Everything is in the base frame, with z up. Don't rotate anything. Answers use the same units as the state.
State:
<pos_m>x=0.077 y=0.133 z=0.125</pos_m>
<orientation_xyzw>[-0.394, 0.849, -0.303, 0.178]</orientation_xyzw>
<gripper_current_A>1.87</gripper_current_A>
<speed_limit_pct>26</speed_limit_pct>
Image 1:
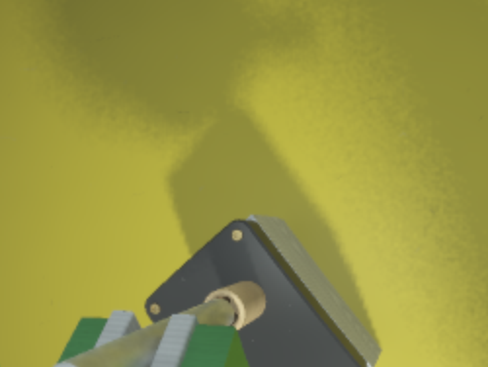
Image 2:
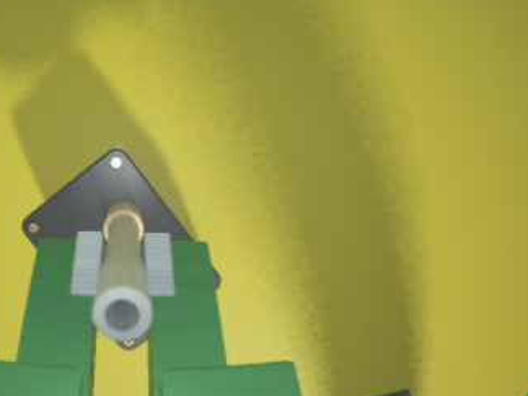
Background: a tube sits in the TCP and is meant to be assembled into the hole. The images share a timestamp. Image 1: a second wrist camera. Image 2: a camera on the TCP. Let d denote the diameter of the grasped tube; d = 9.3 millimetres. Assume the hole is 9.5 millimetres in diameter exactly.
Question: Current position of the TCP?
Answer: x=0.077 y=0.133 z=0.125
